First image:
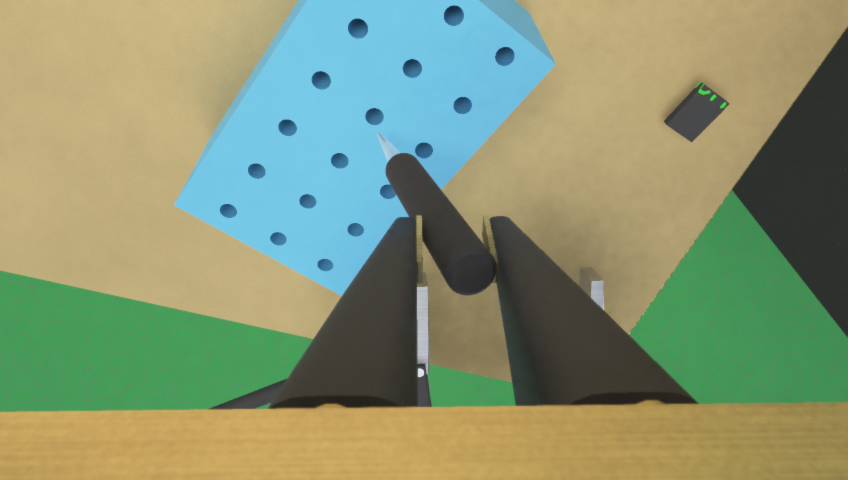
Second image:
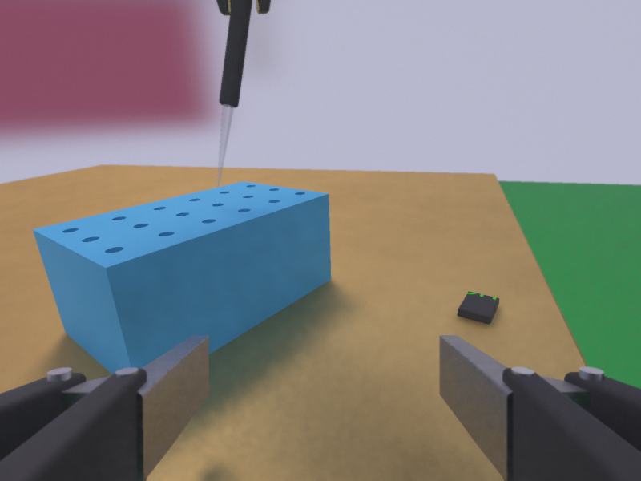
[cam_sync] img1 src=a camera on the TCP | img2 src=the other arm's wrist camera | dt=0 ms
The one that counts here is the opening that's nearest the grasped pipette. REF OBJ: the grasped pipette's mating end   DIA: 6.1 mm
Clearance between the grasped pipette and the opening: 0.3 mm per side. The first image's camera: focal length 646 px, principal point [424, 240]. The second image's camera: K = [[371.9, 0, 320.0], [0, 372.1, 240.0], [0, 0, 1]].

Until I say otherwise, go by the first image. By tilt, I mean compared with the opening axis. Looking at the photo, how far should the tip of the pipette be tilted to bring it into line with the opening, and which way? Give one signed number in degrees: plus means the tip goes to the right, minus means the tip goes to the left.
10°
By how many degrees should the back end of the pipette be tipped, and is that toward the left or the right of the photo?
10°, toward the left.
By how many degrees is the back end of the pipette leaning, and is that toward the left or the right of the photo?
10°, toward the right.
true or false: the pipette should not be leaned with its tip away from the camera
true
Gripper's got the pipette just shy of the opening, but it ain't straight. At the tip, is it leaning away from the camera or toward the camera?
Away
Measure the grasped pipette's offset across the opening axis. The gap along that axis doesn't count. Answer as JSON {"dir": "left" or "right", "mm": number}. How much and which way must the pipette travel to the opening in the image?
{"dir": "left", "mm": 1.9}
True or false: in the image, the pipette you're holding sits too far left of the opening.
False
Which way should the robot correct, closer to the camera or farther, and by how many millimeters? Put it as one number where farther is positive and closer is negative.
-1.1 mm
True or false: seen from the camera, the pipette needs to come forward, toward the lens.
True
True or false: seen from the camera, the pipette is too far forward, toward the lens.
False
